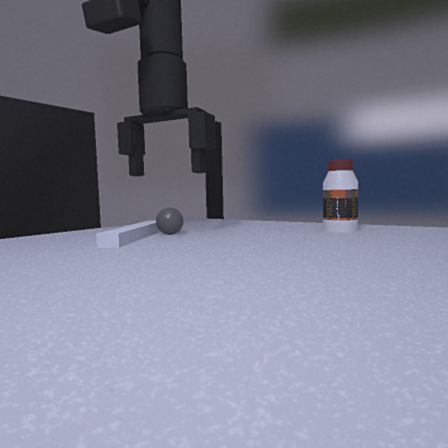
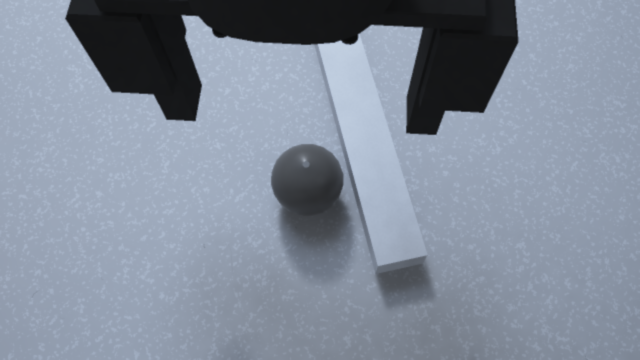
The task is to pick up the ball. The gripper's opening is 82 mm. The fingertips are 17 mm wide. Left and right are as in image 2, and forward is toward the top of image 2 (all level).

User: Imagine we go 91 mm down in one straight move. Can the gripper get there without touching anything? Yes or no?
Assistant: No
